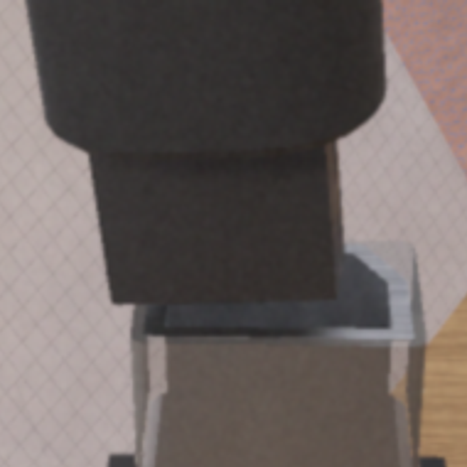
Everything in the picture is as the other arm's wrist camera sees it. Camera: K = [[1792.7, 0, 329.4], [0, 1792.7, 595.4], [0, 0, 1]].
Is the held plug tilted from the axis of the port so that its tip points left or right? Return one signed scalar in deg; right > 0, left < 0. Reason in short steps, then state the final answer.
Tip at (234,267)
10 mm back along its center line: (215,91)
If it were straight, that would be at (233,91)
The difference has a component of 17.6 px left
At about 19.34 px/mm, that's 17.6 / 19.34 = 0.9 mm
Its back end leans asin(0.9 / 10) = 5° that way, so its tip points right
Answer: 5
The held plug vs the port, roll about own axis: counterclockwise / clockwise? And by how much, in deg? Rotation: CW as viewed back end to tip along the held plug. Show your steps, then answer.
Across its tip, its midline runs from (126,269) to (344,265)
Matched to the port, that would run from (125,275) to (344,259)
So it's rolled about 6° clockwise
Answer: 6° clockwise
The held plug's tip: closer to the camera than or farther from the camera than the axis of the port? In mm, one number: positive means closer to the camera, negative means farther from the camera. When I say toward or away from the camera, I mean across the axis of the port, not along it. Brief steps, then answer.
Tip at (234,267), port at (279,289)
Gap along the axis ≈ 1.9 mm
Pushed straight in, it lands at (235,298)
Its miss has a component of 9.3 px closer to the camera
Scale that way ≈ 8.24 px/mm
Offset = 9.3 / 8.24 = 1.1 mm
Answer: 1.1
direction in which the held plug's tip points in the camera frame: [0.07, 0.80, 0.59]
